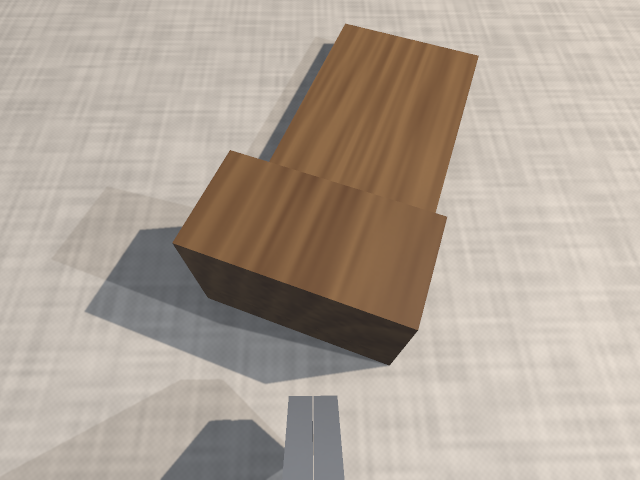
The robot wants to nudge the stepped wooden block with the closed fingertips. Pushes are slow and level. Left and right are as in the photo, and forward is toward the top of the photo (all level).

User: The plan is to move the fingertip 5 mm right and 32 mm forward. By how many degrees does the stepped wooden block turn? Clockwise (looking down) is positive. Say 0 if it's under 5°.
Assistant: 0

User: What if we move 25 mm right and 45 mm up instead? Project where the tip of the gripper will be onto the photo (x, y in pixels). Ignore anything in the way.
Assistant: (498, 407)

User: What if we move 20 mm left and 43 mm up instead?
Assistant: (171, 409)
